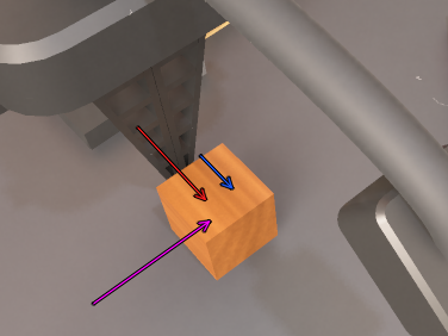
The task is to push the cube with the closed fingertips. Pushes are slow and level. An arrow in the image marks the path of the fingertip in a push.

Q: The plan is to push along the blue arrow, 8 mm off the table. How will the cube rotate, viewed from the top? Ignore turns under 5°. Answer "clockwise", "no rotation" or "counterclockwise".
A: clockwise
